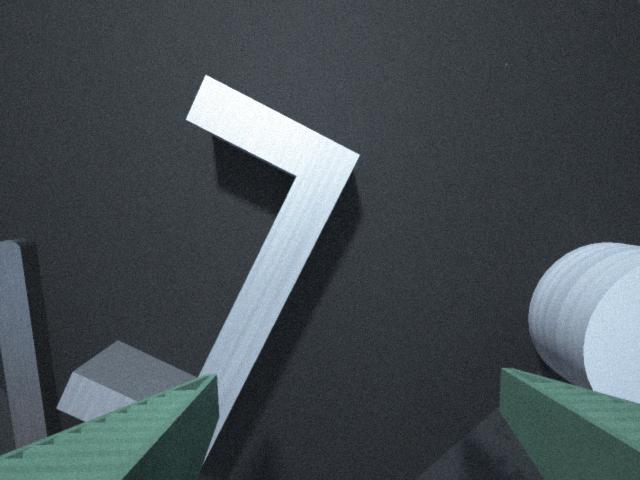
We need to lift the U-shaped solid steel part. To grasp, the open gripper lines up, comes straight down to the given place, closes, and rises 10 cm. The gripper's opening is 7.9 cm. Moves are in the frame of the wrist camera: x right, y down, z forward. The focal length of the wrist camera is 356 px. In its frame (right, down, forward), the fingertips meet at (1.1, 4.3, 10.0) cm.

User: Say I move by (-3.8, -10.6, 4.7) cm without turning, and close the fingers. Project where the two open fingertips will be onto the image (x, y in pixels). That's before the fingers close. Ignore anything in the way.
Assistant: (159, 89) and (350, 85)

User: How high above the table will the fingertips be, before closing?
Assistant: 0.9 cm

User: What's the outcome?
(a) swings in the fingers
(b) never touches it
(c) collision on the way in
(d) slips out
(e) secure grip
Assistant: d

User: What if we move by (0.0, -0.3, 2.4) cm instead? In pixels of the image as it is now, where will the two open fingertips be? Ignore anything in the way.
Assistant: (237, 358) and (465, 353)

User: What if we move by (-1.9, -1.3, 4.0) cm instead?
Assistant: (199, 317) and (401, 313)
